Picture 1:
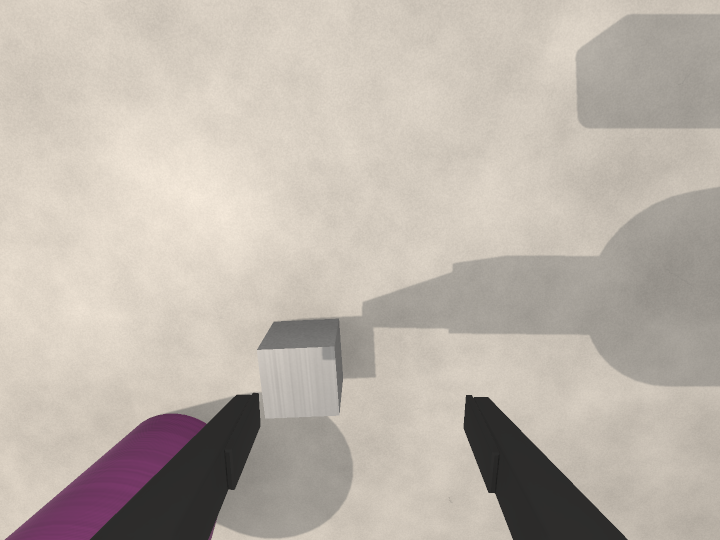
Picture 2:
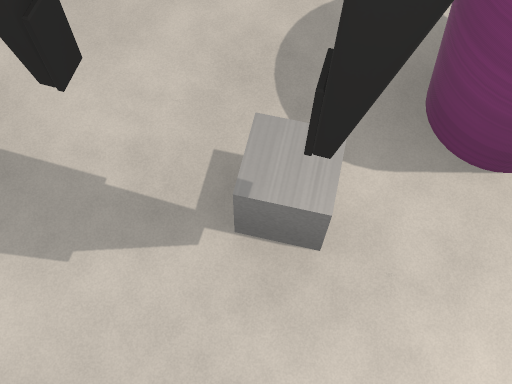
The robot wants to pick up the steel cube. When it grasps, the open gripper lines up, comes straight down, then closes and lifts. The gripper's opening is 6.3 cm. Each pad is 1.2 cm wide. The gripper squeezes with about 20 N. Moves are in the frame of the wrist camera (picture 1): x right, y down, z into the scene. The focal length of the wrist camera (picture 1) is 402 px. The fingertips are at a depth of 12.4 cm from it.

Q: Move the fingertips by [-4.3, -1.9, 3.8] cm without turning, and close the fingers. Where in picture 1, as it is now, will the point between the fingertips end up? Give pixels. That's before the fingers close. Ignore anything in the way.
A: [255, 329]

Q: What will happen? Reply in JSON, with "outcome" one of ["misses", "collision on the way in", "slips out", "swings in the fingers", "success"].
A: {"outcome": "misses"}
